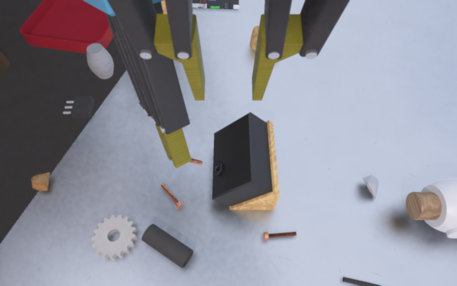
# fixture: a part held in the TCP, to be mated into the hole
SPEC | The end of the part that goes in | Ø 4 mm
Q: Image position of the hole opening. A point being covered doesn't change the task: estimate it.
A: (217, 168)
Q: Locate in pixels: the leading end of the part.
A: (201, 163)
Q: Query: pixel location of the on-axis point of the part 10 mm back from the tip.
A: (192, 160)
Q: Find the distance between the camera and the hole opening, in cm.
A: 29.1 cm
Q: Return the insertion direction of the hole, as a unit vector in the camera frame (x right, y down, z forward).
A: [0.71, 0.38, 0.60]
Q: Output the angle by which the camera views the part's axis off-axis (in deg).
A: 52
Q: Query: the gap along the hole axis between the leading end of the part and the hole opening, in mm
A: 22.3
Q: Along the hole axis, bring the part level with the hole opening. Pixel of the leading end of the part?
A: (219, 171)
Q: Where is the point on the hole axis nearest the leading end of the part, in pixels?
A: (198, 160)
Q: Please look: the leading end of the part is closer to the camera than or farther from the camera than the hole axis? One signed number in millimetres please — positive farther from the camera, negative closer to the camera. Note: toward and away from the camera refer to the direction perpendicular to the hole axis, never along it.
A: -5.2
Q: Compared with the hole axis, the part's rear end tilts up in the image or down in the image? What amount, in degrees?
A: 8° down
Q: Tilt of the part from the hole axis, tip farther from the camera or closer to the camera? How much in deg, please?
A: Hard to tell from this view: somewhere between 24° closer and 12° farther. A closer look or another angle would help.
